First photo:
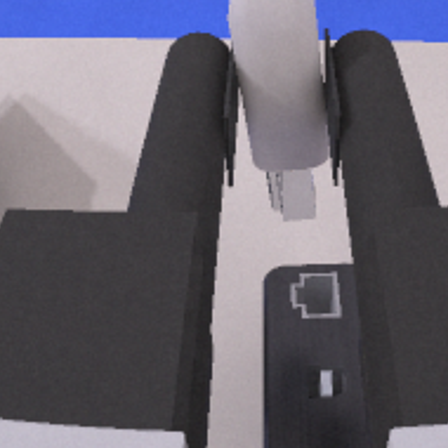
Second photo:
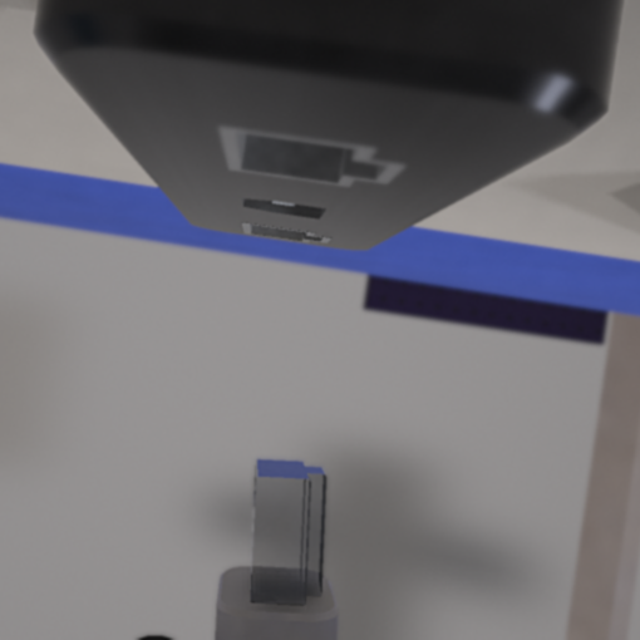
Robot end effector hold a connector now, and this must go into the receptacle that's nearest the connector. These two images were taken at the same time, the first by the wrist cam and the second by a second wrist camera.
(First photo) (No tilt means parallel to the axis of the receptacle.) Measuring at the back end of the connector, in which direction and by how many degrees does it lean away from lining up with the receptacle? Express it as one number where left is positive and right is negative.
+6°

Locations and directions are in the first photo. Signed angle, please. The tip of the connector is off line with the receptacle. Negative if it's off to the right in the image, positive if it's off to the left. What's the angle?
-6°

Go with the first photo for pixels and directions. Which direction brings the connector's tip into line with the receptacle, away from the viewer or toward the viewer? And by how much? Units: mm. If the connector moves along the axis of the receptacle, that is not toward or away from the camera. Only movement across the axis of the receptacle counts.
Away, 0.3 mm

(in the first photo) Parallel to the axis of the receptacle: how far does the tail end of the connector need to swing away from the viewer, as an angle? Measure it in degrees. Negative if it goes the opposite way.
1

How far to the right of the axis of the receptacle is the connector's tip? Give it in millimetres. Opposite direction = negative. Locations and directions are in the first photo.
-4.9
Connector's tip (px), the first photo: (299, 201)
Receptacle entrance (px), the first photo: (320, 294)
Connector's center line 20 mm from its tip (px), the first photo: (288, 123)
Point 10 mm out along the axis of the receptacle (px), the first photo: (320, 265)
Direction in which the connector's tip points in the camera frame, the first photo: [0.12, 0.85, 0.52]
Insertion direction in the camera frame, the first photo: [0.01, 0.86, 0.51]
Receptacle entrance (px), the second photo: (277, 233)
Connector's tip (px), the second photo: (281, 468)
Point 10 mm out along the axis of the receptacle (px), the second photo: (265, 311)
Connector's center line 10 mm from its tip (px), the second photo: (278, 548)
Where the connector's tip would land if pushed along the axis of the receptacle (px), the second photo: (315, 238)
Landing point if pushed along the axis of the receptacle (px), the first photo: (298, 295)
